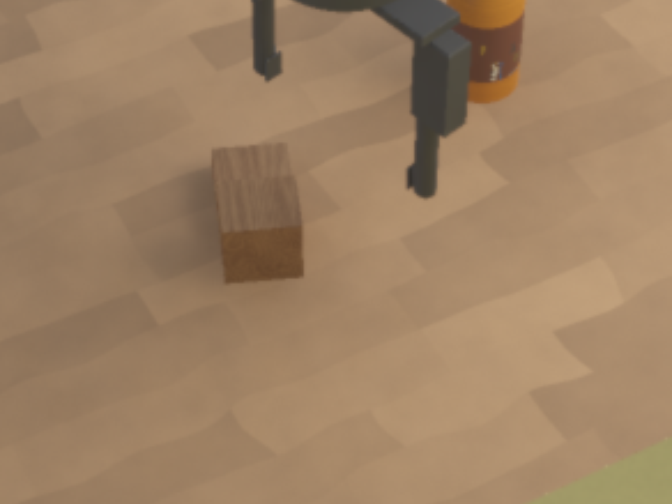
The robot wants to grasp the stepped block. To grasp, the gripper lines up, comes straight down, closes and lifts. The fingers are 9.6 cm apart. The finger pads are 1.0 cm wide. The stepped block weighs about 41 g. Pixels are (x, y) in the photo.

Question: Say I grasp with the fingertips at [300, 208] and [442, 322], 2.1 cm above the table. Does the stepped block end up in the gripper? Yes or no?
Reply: No
